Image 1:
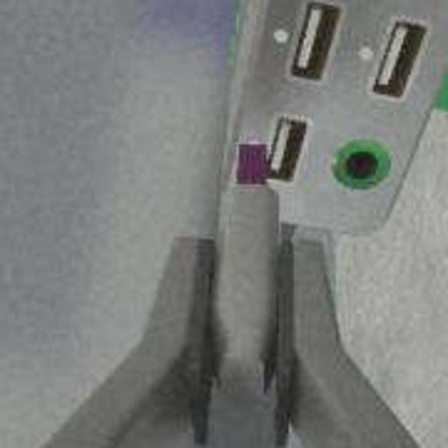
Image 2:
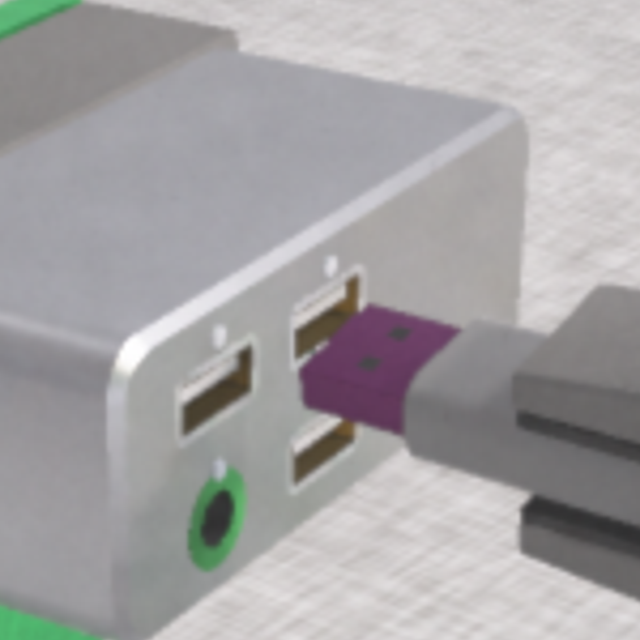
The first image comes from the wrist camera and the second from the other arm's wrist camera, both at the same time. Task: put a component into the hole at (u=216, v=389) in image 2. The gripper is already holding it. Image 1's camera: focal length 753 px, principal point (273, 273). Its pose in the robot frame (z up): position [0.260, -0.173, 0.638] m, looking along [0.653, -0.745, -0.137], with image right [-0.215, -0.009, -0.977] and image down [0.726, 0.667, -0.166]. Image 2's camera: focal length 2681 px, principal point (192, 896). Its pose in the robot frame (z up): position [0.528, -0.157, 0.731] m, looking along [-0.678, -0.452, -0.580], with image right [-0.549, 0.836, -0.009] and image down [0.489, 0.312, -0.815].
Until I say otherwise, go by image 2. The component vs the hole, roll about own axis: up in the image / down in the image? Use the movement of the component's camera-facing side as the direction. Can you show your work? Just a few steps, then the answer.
Across its tip, its midline runs from (332, 333) to (336, 374)
Matched to the hole, that would run from (334, 331) to (333, 376)
So it's rolled about 11° down in the image
=> Down
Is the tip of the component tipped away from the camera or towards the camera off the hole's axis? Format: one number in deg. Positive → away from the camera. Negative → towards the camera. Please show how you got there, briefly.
Tip at (334, 354)
10 mm back along its center line: (426, 380)
If it were straight, that would be at (428, 378)
The difference has a component of 1.7 px towards the camera
At about 4.71 px/mm, that's 1.7 / 4.71 = 0.4 mm
Its tail end leans asin(0.4 / 10) = 2° that way, so its tip points away from the camera
=> 2
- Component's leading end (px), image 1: (253, 174)
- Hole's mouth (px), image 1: (285, 150)
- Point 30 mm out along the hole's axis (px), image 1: (286, 263)
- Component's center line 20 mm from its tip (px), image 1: (248, 259)
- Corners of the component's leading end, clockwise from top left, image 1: (239, 142), (268, 143), (267, 203), (240, 203)
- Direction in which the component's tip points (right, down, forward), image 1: [0.01, -0.70, 0.72]
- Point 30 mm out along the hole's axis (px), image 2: (495, 464)
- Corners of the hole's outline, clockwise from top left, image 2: (179, 388), (252, 341), (252, 390), (180, 439)
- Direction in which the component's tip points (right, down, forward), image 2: [-0.81, -0.34, 0.48]
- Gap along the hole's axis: 11.8 mm
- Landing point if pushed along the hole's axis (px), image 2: (227, 326)
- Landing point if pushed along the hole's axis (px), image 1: (255, 135)
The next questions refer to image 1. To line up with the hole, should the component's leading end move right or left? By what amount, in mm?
5.3 mm right
